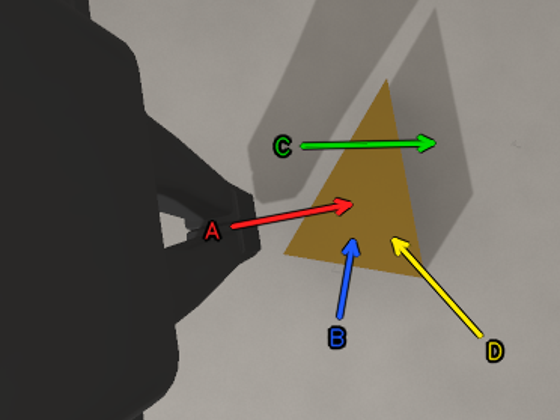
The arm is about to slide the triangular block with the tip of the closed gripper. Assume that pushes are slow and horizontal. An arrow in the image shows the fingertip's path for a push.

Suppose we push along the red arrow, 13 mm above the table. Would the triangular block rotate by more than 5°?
Yes.
